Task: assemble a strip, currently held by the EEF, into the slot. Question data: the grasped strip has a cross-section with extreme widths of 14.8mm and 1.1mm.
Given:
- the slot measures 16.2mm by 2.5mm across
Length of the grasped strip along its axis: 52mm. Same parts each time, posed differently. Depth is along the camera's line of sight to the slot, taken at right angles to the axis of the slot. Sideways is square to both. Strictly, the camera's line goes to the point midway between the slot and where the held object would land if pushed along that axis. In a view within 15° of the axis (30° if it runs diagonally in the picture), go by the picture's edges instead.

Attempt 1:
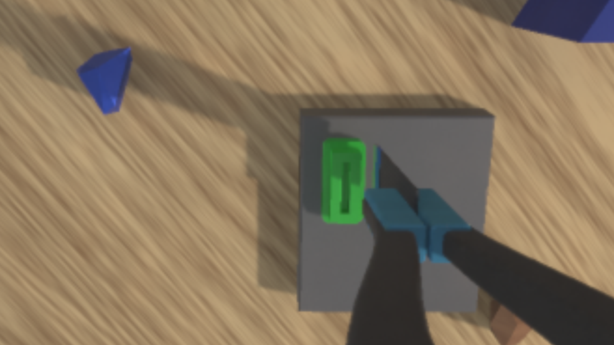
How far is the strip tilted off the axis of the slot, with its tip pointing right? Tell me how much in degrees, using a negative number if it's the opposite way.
-2
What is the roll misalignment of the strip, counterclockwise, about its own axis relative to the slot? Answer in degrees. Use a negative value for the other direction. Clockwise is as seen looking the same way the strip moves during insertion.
0
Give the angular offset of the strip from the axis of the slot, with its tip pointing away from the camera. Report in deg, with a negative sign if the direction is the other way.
3
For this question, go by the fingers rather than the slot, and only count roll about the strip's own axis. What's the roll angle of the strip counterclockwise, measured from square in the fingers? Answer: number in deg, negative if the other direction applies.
0
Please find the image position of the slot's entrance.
(345, 188)
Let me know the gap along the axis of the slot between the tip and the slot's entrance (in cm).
0.17 cm

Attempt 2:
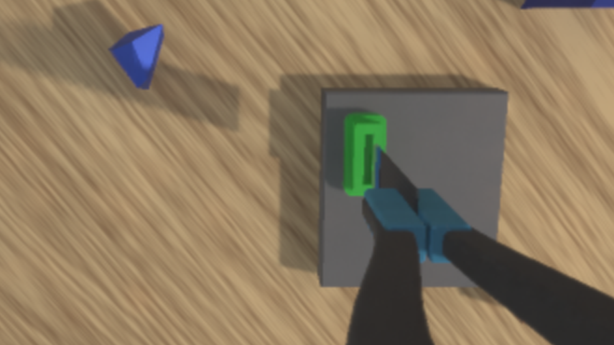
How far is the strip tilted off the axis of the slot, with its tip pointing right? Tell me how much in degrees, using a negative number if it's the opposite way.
0
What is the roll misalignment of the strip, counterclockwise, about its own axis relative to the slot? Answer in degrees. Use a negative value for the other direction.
0
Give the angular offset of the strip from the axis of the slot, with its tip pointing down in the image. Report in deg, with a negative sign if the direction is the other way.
0
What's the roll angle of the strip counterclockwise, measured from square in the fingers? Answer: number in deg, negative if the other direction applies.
0
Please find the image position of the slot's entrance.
(368, 159)
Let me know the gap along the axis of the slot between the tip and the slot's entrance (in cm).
1.19 cm

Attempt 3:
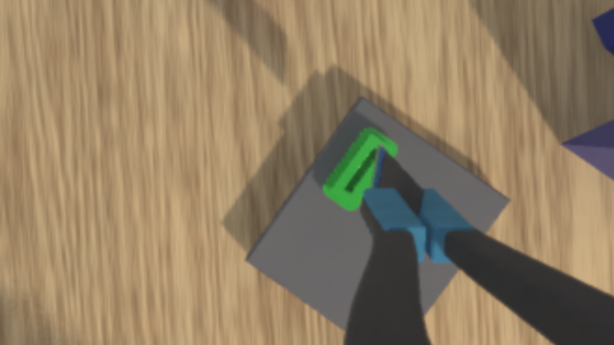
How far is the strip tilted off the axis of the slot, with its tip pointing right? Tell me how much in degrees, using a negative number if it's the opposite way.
-3
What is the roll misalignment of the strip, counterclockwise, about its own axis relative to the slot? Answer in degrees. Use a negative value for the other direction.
27
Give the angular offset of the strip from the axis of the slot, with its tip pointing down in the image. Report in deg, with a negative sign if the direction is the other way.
-9
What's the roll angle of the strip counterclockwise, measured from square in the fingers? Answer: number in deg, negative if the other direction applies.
-8
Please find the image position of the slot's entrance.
(362, 170)
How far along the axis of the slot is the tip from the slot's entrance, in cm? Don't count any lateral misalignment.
Can't tell exactly from nearly end-on: probably 0.40 to 2.60 cm. A side view would help.

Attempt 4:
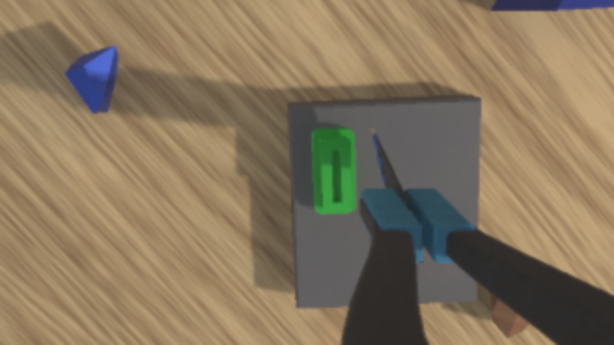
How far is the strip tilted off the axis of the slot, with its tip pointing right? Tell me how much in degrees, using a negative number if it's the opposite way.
0
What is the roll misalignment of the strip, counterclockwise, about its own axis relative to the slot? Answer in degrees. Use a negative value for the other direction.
12
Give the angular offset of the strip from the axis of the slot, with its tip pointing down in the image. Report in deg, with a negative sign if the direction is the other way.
-9
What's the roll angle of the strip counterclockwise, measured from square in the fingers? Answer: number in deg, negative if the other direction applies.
15
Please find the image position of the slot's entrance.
(336, 176)
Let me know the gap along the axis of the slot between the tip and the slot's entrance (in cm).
0.33 cm

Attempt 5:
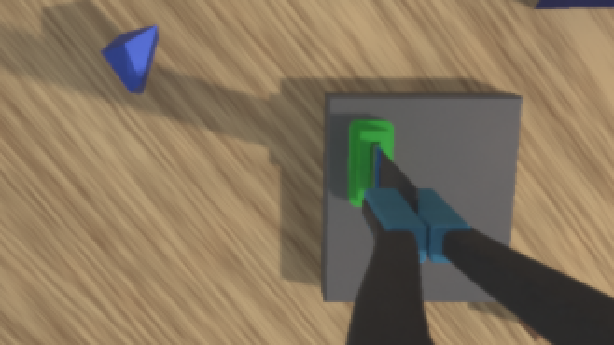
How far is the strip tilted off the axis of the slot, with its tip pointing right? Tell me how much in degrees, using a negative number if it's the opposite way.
0
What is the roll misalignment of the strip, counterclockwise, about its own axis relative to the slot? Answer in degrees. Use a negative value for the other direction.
0
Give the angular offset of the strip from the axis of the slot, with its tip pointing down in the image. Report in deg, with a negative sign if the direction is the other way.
0
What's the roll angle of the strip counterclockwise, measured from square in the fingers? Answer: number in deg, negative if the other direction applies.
0
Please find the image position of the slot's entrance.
(374, 168)
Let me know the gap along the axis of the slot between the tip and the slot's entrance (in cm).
0.05 cm

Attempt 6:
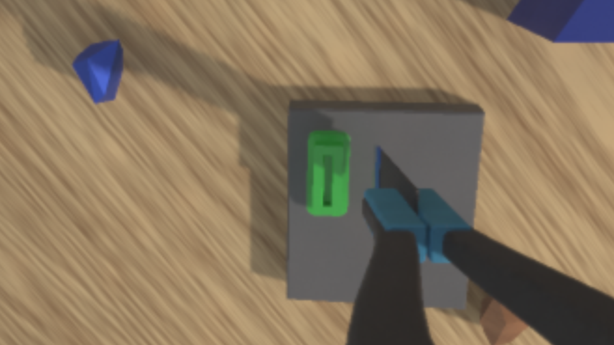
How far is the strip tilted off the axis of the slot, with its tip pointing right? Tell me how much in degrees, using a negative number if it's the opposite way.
-7
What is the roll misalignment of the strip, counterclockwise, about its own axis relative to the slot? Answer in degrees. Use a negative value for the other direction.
0
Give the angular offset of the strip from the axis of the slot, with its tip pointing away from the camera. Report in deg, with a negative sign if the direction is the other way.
5
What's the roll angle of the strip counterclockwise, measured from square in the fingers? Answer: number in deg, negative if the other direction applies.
0
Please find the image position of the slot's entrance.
(327, 181)
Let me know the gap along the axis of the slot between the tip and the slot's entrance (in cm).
0.22 cm

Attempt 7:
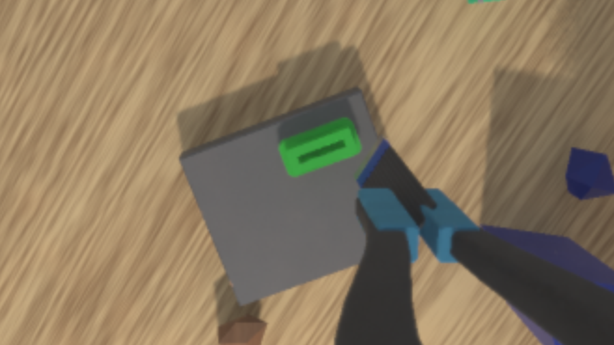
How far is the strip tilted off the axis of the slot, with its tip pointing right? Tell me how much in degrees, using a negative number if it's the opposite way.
-3
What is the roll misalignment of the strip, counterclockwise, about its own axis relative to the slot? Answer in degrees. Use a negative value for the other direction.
39
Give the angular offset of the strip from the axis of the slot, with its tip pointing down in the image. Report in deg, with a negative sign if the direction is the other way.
-7
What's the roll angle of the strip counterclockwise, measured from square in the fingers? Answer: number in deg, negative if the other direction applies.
-30
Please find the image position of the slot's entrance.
(321, 151)
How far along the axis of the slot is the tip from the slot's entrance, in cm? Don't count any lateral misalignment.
Can't tell exactly from nearly end-on: probably 1.60 to 3.90 cm. A side view would help.

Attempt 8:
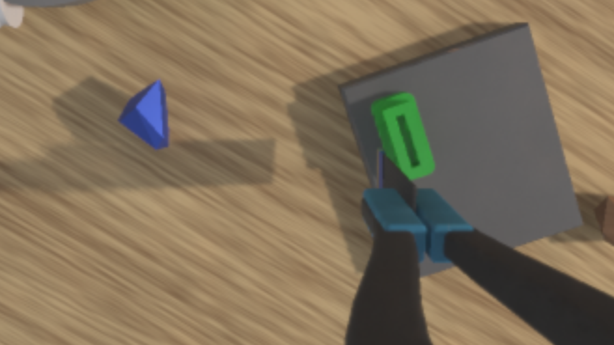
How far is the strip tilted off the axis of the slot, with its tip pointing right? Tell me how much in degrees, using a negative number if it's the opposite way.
1
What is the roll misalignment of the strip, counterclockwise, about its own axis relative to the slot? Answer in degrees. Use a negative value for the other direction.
-19
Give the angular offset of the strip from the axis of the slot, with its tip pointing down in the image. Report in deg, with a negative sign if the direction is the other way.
2
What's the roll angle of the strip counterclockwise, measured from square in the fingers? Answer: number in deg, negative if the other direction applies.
1
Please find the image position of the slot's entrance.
(407, 141)
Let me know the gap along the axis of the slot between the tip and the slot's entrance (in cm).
0.24 cm
